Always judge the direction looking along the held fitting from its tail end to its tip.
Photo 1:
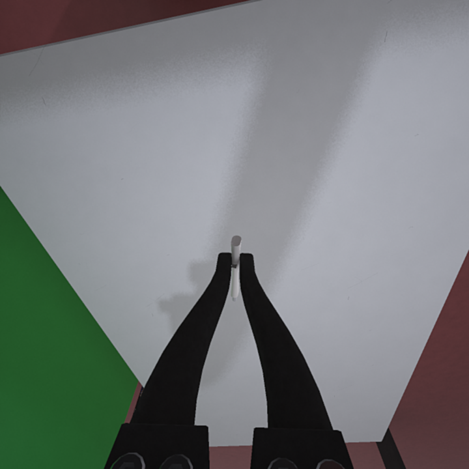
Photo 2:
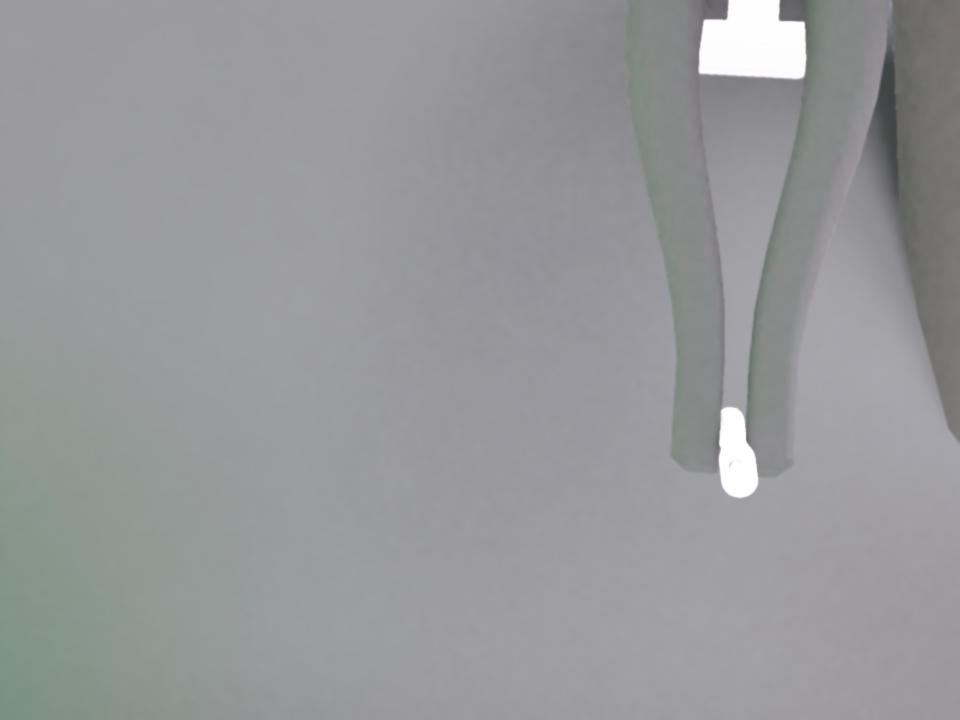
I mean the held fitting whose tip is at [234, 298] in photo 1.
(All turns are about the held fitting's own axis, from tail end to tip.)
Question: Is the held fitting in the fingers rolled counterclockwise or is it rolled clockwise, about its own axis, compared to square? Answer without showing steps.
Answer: clockwise

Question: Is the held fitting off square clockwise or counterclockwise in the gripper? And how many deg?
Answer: 10 deg clockwise
